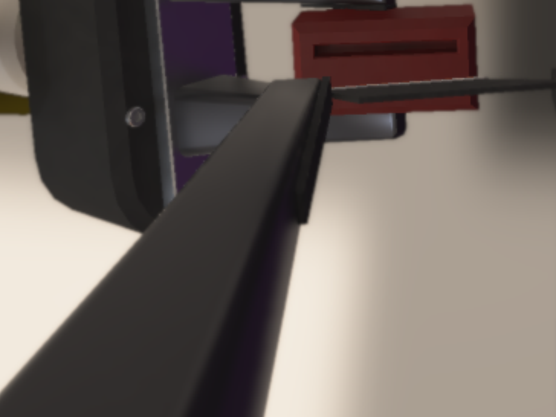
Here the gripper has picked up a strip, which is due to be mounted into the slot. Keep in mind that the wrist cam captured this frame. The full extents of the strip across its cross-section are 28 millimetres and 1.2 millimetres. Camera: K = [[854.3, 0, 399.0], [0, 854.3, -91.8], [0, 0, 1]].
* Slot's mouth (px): x=385, y=49
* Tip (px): x=393, y=86
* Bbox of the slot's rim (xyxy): [314, 40, 457, 57]
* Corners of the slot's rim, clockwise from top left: x=314, y=45, x=457, y=40, x=457, y=52, x=314, y=57
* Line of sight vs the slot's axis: 13 degrees
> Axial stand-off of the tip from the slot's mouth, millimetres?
Hard to tell from nearly end-on: roughly 14 to 33 mm. A side view would help.
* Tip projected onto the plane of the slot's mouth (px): x=399, y=48
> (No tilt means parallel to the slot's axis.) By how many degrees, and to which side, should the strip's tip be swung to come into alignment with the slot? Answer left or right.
13 degrees, right
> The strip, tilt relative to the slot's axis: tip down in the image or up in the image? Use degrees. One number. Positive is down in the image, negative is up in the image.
+15
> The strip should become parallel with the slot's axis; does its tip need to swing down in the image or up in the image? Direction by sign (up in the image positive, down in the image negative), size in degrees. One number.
+15
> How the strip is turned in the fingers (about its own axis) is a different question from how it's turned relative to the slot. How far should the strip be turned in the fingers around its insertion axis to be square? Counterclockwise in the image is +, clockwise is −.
-2°
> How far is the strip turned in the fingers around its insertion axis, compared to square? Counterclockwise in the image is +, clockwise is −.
2°
